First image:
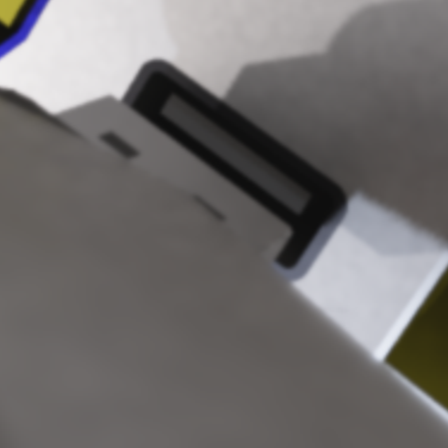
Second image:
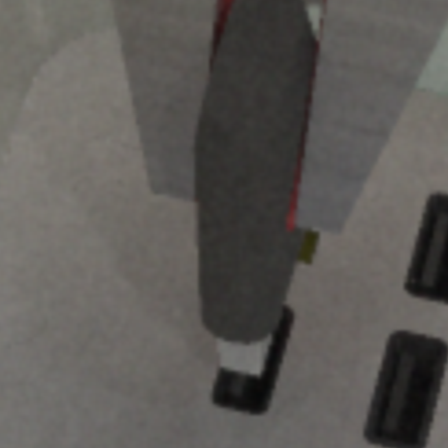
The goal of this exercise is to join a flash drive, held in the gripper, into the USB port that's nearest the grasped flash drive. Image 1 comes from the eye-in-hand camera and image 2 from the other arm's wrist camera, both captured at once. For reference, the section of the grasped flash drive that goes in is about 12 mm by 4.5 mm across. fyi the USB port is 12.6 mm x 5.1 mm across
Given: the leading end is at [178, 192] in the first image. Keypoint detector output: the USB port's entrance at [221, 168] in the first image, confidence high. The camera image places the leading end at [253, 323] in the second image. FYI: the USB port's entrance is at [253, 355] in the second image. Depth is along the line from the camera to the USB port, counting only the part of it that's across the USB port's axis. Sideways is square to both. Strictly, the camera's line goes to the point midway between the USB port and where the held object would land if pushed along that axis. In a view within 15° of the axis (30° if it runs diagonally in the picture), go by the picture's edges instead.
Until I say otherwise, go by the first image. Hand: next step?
It's lined up and straight, so slide it straight in.
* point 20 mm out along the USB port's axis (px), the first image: [82, 242]
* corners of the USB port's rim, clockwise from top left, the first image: [155, 66], [339, 200], [291, 273], [111, 137]
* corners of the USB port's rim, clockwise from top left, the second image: [245, 301], [289, 312], [261, 410], [215, 400]
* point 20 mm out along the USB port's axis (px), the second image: [253, 263]
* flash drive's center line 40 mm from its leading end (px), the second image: [255, 112]
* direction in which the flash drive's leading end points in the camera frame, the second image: [0.01, 0.41, 0.91]
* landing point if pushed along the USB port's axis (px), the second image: [253, 355]
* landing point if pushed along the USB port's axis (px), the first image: [222, 169]
